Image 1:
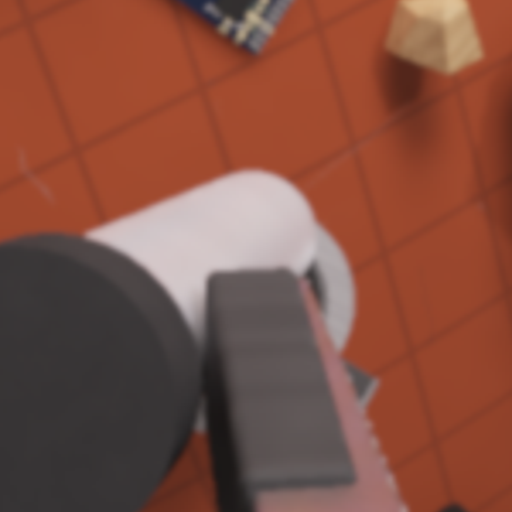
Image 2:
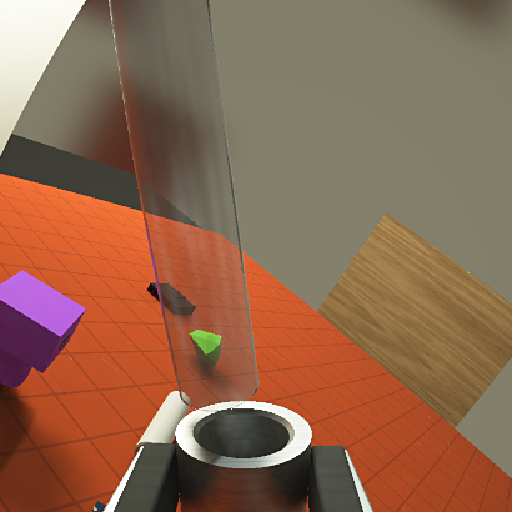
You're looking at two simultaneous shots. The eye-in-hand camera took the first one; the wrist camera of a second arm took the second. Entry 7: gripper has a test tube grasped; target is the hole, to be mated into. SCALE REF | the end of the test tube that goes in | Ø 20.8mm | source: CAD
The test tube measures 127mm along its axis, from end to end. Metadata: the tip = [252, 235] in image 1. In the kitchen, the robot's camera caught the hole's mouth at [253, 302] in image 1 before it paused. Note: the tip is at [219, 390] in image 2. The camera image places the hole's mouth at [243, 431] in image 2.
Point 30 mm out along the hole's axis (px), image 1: [260, 323]
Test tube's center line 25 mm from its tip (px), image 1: [227, 253]
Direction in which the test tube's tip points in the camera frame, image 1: [0.26, 0.08, 0.96]
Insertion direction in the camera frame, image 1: [0.09, 0.13, 0.99]
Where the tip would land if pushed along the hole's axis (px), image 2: [220, 412]
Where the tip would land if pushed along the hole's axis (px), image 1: [250, 233]
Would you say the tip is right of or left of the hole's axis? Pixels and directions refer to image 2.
Left
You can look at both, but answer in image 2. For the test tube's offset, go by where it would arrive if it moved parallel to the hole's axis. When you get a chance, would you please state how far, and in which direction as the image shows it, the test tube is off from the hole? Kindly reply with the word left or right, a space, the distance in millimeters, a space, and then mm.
left 6.0 mm
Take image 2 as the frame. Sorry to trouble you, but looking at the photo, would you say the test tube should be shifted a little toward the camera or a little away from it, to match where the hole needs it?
toward
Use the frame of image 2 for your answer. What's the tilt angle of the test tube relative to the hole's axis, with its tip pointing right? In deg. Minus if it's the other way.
7
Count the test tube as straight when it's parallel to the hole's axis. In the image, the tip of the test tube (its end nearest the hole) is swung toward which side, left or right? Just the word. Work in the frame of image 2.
right
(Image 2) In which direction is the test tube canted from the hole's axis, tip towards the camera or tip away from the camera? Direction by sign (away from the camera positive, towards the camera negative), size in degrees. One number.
8
